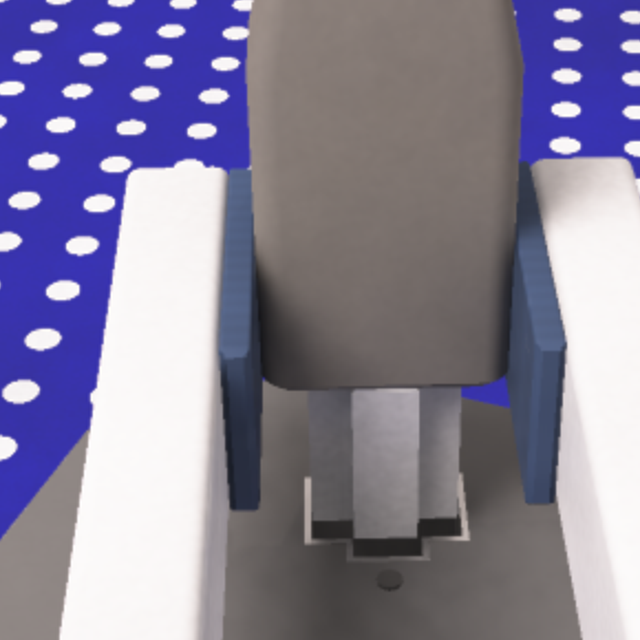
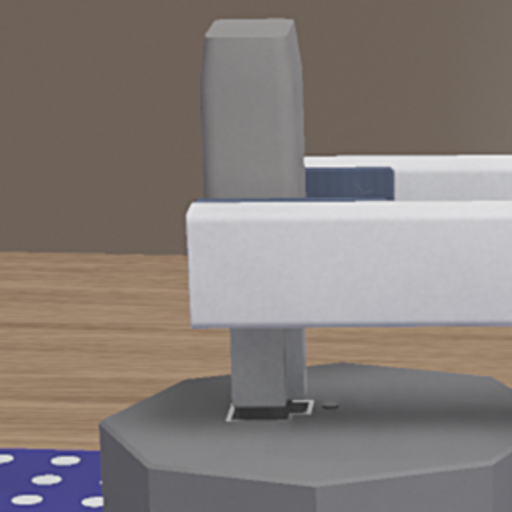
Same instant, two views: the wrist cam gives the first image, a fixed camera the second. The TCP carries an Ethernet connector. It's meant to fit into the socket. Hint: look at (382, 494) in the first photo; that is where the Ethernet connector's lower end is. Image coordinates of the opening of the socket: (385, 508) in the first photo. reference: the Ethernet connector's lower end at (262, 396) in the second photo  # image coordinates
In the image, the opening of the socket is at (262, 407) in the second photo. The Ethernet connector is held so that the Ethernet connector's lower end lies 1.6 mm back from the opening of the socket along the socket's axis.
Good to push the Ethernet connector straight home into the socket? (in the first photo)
Yes. It's lined up and straight, so guide it straight in.
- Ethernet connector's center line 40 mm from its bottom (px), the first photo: (382, 50)
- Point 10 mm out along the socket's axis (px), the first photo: (385, 413)
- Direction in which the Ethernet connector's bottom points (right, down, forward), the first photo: [0.02, 0.81, 0.59]
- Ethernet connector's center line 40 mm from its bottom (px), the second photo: (251, 81)
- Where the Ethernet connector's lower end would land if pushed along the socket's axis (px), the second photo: (262, 408)
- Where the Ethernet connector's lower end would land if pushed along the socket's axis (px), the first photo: (382, 508)
